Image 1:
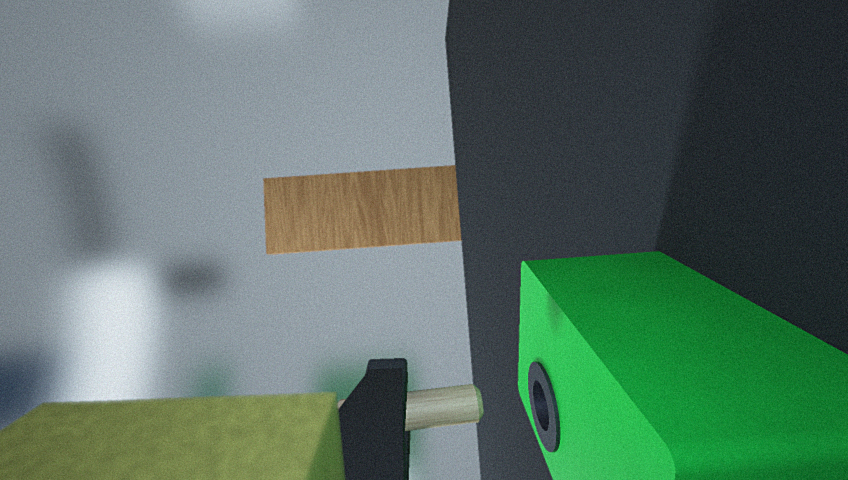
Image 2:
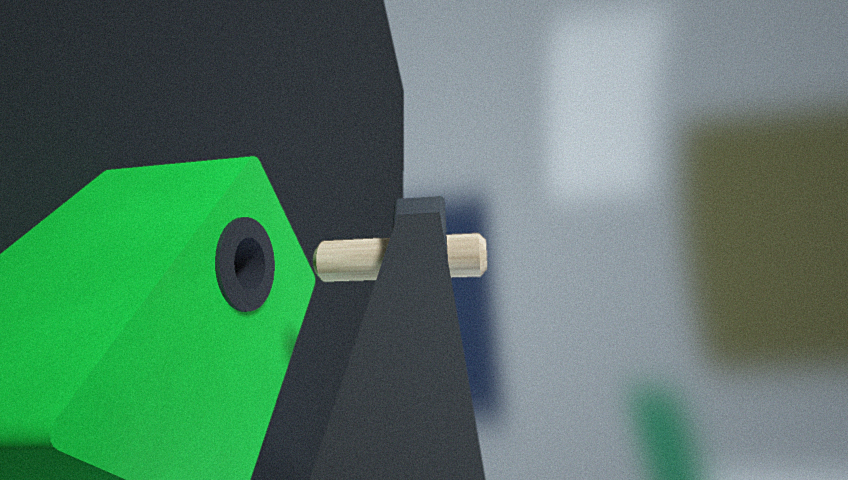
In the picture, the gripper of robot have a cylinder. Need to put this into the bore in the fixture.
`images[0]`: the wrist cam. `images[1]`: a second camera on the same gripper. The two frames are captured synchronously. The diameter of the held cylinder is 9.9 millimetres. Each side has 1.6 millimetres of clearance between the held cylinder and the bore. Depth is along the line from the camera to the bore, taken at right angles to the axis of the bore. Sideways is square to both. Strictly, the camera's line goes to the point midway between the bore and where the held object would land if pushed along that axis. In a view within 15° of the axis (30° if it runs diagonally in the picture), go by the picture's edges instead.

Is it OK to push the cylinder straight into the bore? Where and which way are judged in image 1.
Not yet. Swing the cylinder's rear end 2.2° toward the top of the picture, pivoting on its leading end. Move the cylinder 0.2 cm toward the bottom of the picture. Then push it straight in.
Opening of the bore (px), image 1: x=540, y=404
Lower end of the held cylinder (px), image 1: x=480, y=401
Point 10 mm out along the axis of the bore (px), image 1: x=505, y=407
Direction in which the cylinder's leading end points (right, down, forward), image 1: [0.99, -0.10, 0.05]
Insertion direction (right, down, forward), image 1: [1.00, -0.07, 0.01]
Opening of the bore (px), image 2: x=250, y=263
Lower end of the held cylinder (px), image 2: x=319, y=261
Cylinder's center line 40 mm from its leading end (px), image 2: x=483, y=254
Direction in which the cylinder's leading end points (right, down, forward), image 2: [-0.99, 0.05, 0.14]
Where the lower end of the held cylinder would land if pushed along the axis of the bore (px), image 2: x=255, y=265
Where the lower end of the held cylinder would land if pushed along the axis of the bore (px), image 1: x=539, y=397
